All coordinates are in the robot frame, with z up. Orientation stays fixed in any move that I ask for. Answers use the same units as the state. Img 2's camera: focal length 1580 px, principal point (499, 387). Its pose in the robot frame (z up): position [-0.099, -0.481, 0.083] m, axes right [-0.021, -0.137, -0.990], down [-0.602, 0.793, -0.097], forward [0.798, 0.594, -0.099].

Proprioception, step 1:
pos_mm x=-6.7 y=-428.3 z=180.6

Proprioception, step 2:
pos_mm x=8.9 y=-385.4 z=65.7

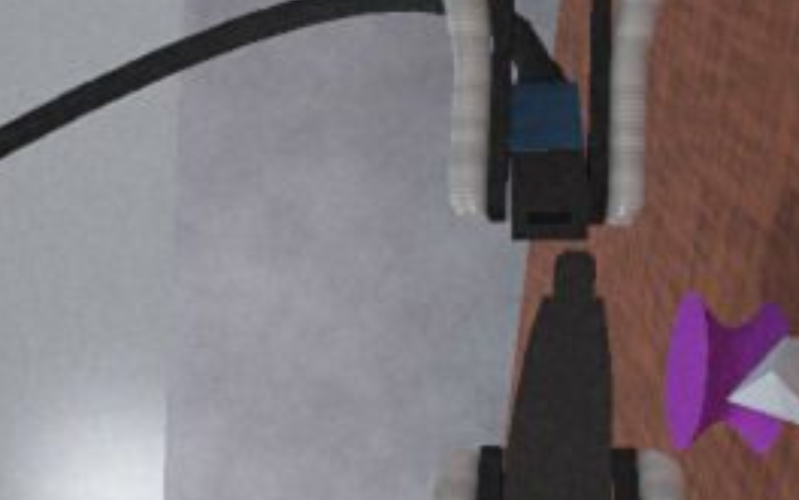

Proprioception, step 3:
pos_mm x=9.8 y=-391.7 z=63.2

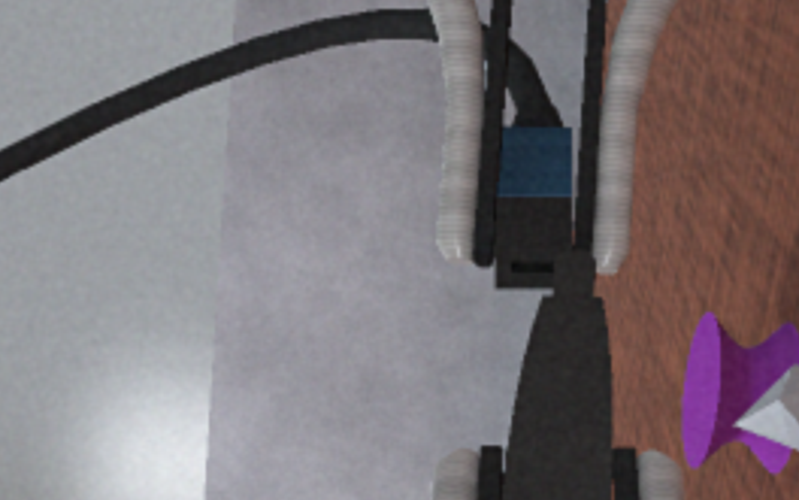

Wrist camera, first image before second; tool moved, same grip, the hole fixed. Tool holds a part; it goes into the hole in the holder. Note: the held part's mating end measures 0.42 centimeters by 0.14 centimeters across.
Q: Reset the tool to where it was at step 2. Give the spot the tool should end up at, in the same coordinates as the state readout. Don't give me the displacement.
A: x=8.9 y=-385.4 z=65.7

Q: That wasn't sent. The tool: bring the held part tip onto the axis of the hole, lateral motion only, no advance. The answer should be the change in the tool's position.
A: x=0.4 y=3.0 z=4.1
